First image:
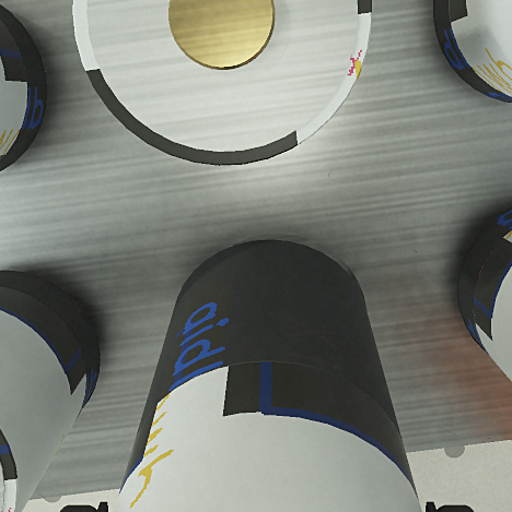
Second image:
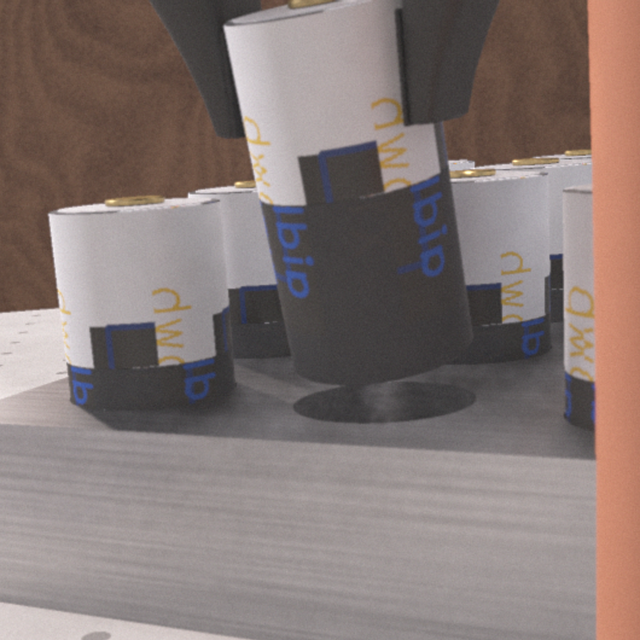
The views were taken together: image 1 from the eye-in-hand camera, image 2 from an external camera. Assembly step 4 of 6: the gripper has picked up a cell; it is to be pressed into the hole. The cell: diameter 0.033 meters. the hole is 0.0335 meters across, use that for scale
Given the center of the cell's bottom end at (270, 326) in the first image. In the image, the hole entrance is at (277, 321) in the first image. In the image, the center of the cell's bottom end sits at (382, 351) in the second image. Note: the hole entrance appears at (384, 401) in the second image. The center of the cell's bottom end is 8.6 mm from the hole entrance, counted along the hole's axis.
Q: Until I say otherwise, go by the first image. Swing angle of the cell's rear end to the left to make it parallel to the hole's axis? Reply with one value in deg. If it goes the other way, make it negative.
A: -1
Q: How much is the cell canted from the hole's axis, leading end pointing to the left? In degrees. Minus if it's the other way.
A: -1
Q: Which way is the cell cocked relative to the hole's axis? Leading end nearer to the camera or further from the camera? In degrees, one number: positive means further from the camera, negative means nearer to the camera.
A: -11
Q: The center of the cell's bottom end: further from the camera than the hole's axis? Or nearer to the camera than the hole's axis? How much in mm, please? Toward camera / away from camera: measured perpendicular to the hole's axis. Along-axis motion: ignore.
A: nearer, 3 mm
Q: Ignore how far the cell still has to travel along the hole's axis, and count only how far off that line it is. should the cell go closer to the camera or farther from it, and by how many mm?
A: farther from the camera, 3 mm
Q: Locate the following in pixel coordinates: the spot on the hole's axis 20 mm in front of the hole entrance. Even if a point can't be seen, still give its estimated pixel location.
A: (279, 370)
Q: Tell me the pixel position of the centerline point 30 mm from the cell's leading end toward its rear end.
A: (268, 463)
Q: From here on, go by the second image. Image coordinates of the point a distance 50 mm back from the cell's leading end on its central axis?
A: (334, 71)
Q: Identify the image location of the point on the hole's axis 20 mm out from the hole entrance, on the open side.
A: (378, 291)
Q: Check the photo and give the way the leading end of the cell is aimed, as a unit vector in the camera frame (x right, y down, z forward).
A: [0.19, 0.90, 0.39]
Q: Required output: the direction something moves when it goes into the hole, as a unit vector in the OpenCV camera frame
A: [0.07, 0.97, 0.24]
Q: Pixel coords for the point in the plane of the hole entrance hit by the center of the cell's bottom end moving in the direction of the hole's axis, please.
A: (384, 397)
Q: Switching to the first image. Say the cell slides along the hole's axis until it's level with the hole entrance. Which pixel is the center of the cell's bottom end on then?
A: (269, 308)
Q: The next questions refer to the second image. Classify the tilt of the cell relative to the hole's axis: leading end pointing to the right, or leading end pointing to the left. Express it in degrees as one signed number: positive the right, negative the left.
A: 6
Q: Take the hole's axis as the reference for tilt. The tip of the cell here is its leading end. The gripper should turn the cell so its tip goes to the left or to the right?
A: So the tip goes to the left.
